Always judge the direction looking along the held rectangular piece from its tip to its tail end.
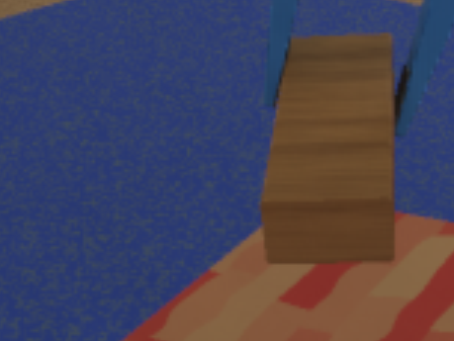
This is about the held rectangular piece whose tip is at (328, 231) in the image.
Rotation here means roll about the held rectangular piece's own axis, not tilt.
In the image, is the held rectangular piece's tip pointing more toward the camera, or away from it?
Toward

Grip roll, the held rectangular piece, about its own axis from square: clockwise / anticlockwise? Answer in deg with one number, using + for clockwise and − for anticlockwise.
-17
